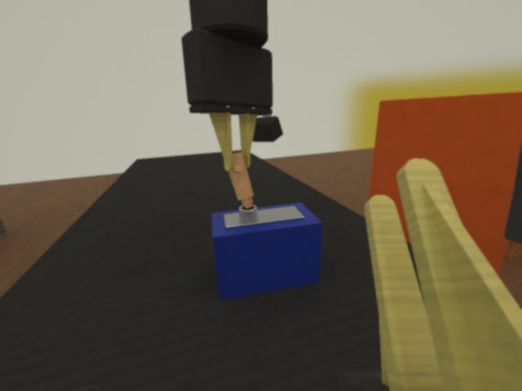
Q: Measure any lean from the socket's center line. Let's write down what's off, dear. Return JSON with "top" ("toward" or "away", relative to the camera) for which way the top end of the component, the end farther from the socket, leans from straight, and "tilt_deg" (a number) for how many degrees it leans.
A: {"top": "away", "tilt_deg": 20}
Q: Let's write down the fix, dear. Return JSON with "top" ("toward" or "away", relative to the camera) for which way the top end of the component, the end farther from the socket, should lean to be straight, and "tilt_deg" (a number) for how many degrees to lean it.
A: {"top": "toward", "tilt_deg": 20}
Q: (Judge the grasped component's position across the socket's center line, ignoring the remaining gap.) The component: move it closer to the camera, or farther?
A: Farther
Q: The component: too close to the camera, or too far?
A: Too close
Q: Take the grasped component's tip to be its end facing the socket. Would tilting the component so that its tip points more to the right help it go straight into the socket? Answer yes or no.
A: no
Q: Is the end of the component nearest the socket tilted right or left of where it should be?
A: right
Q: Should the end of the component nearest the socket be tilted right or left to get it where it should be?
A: left
